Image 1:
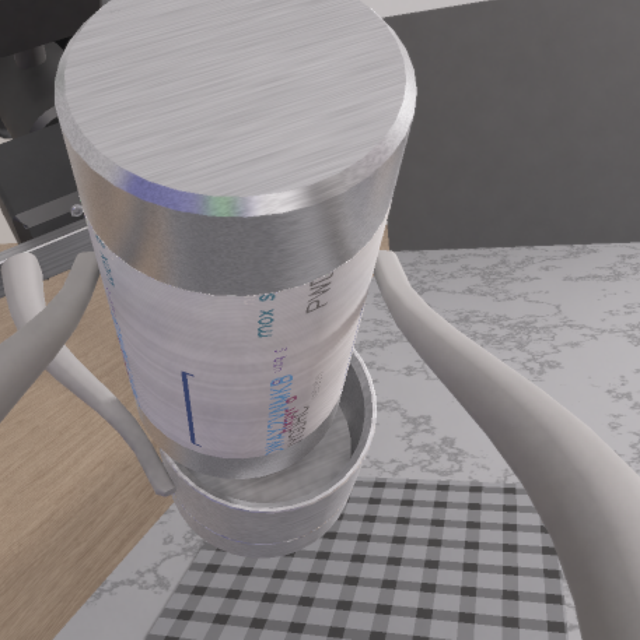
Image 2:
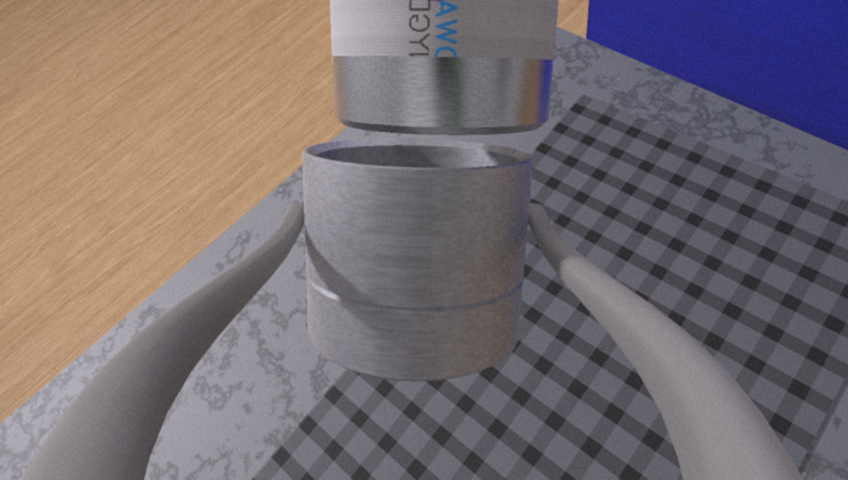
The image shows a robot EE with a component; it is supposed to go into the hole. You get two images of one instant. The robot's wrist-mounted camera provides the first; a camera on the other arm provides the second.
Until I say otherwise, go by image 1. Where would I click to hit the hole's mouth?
(264,400)

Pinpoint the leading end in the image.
(237,383)

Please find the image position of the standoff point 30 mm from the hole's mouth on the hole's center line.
(267,354)

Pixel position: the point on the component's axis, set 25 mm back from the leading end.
(237,339)

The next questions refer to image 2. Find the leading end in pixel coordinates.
(440,123)

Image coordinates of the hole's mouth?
(418,150)

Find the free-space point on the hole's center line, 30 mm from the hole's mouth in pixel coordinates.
(421,40)

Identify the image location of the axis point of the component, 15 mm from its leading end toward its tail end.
(441,65)

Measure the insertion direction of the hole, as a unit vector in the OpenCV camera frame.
[-0.03, 0.96, 0.28]

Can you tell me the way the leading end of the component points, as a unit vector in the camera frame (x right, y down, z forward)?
[-0.02, 0.95, 0.31]

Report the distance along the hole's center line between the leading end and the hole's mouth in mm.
8.3 mm

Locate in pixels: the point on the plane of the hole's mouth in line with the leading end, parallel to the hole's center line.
(439,153)

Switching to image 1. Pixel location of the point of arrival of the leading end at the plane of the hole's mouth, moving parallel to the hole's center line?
(237,394)

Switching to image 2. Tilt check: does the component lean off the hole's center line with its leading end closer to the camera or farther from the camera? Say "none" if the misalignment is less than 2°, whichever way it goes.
none

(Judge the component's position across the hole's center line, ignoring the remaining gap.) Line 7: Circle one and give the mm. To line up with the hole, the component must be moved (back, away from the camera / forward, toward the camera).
Back, away from the camera, 5.2 mm

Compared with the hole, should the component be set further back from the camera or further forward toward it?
Further back

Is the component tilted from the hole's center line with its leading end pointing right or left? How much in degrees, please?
1° right

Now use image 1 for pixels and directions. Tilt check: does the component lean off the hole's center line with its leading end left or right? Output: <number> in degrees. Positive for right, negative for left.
0
